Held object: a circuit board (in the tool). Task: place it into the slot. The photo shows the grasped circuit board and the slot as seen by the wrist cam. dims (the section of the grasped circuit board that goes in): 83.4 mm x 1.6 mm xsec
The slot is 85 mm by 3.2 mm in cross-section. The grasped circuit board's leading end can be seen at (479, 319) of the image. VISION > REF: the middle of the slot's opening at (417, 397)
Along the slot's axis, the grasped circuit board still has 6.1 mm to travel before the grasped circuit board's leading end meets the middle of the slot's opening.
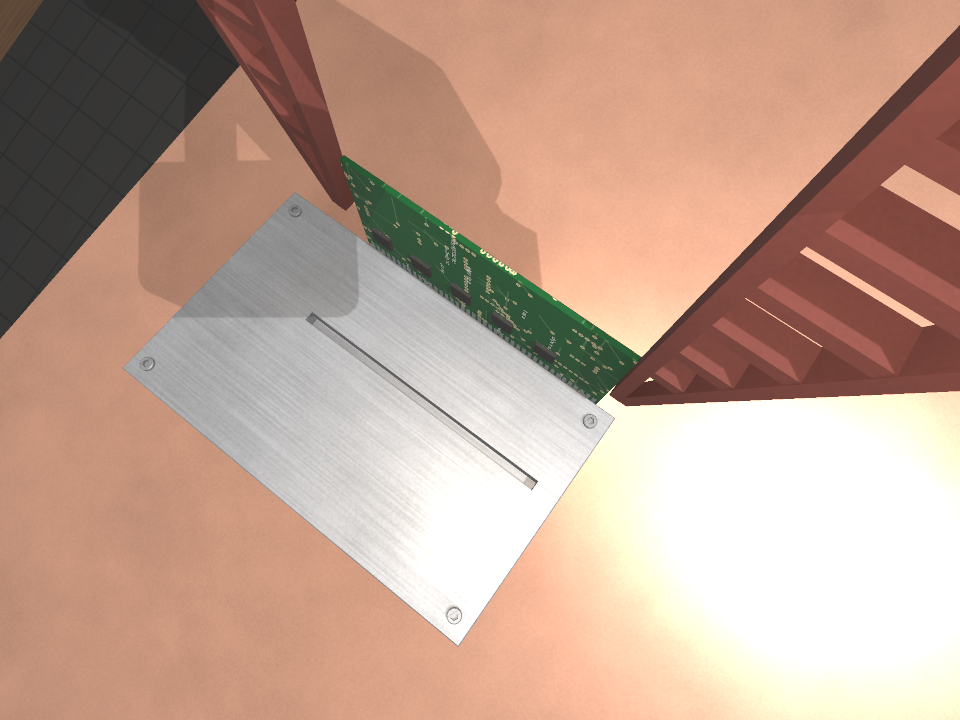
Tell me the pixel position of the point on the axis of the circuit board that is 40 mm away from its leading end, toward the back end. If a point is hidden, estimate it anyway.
(482, 256)
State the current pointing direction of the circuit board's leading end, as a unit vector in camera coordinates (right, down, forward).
[-0.01, 0.29, 0.96]
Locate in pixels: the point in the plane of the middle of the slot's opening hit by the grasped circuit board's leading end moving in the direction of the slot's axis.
(479, 326)
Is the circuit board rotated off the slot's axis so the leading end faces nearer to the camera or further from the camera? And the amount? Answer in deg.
0.0°
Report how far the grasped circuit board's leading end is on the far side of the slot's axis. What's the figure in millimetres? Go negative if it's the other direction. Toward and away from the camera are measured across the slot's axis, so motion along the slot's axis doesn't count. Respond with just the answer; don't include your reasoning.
19.4
